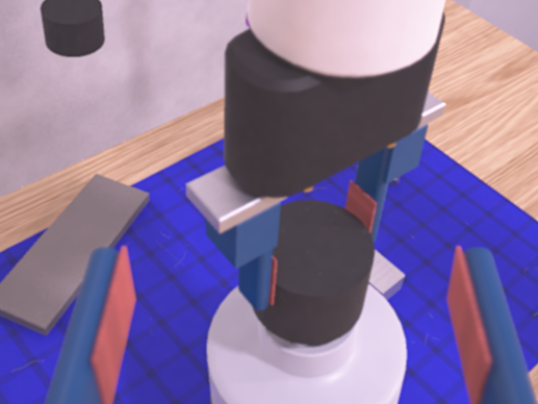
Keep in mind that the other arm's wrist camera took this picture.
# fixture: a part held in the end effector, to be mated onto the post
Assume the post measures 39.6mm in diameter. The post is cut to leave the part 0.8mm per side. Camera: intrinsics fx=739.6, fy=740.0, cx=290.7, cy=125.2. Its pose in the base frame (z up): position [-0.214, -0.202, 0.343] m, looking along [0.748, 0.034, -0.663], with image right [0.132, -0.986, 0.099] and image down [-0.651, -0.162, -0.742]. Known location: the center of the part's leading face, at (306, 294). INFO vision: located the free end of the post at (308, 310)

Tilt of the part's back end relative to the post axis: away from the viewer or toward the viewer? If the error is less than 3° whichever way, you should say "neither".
neither
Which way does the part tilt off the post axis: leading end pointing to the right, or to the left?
Left
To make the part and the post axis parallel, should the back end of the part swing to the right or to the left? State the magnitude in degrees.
2.7° left
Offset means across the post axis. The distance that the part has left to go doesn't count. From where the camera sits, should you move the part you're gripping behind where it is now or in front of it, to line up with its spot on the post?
In front
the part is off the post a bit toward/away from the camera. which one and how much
away, 1 mm
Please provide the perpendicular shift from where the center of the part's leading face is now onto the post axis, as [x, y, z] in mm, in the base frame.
[-0.8, -1.1, 0.1]
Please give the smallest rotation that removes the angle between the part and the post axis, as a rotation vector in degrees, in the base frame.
[-3, -1, 0]
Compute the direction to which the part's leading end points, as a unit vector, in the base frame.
[0.00, -0.03, -1.00]
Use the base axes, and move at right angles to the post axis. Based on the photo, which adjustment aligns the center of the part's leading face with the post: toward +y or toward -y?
-y
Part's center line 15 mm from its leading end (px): (310, 270)
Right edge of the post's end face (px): (356, 313)
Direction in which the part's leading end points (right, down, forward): [-0.07, 0.75, 0.66]
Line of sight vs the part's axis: 35.9°
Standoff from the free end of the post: 9 mm
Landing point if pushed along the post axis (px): (306, 308)
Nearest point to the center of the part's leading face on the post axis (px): (309, 296)
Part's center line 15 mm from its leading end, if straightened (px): (308, 271)
